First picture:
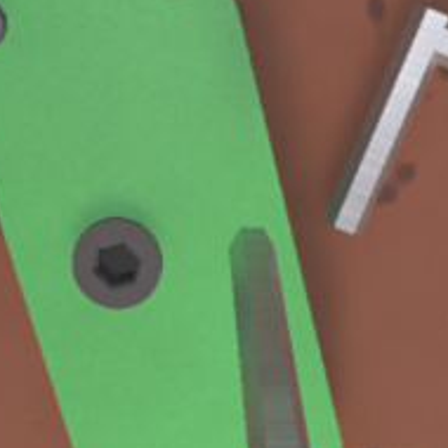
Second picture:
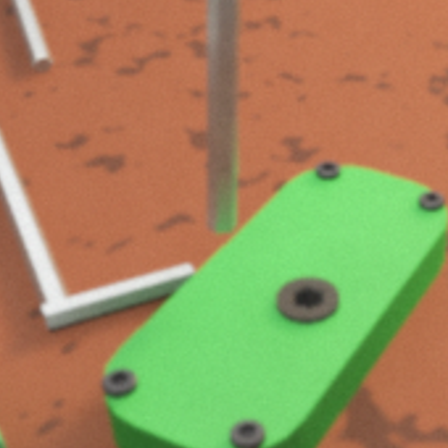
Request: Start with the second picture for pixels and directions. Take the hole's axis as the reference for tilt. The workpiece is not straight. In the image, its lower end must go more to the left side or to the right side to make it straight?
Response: right

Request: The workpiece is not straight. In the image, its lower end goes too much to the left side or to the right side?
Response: left

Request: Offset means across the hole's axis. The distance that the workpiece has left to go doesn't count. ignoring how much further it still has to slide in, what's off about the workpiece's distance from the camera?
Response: it's too far

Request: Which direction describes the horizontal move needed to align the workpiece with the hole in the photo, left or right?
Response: Right

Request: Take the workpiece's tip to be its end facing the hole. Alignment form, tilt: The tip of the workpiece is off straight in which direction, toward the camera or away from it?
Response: The tip is off straight by 7.0° toward the camera.

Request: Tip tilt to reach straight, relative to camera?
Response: 7.0° away from the camera.

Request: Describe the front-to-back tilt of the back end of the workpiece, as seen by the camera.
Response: Leaning away from the camera

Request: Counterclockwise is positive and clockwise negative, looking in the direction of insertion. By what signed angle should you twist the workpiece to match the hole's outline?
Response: +15.2°
